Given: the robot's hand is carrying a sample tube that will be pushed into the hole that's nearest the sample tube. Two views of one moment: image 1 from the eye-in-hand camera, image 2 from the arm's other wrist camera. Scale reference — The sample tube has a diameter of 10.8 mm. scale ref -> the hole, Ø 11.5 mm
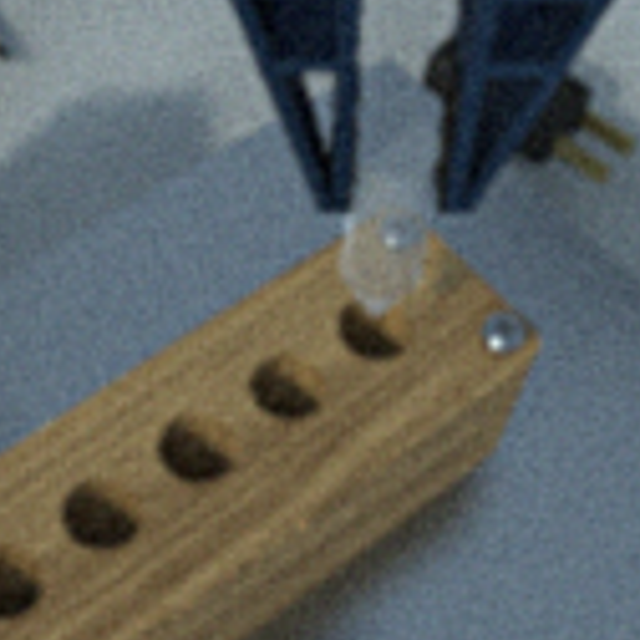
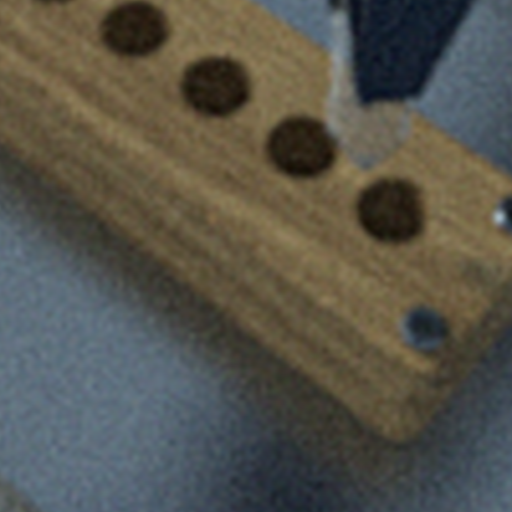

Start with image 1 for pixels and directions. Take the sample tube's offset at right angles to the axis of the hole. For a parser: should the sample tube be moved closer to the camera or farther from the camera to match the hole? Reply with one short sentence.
It should be moved farther from the camera.

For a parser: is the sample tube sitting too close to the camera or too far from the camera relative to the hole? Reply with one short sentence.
It is too close to the camera.

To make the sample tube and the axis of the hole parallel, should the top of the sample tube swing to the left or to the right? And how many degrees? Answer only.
right, 3 degrees

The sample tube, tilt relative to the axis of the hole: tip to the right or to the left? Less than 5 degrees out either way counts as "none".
none

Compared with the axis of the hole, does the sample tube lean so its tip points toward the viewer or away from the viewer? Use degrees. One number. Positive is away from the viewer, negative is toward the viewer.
1

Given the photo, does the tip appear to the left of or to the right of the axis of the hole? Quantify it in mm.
left, 0.5 mm

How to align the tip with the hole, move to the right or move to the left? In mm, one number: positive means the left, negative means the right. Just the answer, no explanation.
-0.5
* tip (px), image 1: (375, 307)
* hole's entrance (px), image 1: (374, 328)
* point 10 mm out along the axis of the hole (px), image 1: (383, 290)
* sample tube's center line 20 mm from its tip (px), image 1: (387, 222)
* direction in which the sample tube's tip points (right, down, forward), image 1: [-0.02, 0.47, 0.88]
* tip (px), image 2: (364, 162)
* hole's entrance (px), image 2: (392, 210)
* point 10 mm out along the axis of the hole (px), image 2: (399, 177)
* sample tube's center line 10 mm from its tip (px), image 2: (369, 122)
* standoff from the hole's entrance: 12.8 mm
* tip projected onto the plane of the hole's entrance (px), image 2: (357, 205)
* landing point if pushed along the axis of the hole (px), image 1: (364, 355)

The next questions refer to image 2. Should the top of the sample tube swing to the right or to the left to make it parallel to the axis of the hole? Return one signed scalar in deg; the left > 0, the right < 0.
-2
